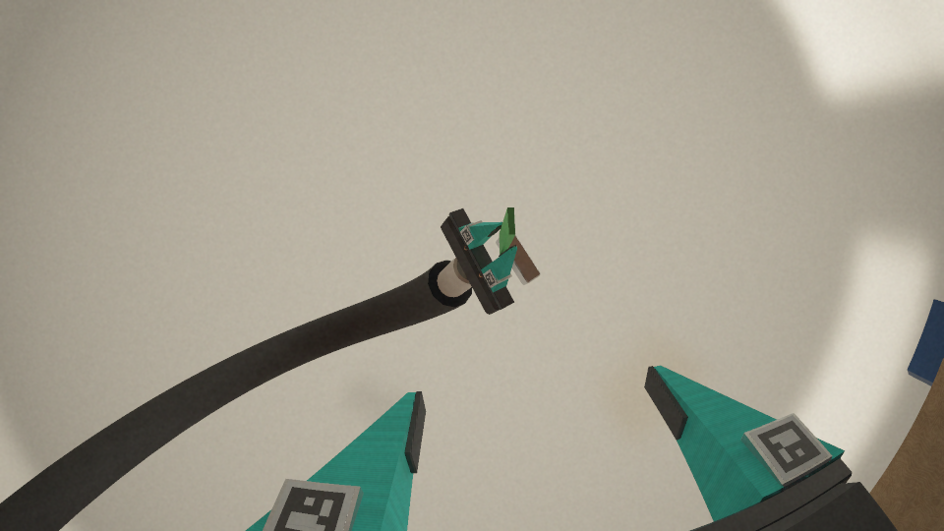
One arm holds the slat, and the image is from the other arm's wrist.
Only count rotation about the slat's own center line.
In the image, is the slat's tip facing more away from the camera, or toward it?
Toward
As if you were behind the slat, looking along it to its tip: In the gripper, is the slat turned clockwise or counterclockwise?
Counterclockwise
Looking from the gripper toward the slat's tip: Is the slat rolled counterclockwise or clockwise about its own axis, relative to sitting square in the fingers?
Counterclockwise
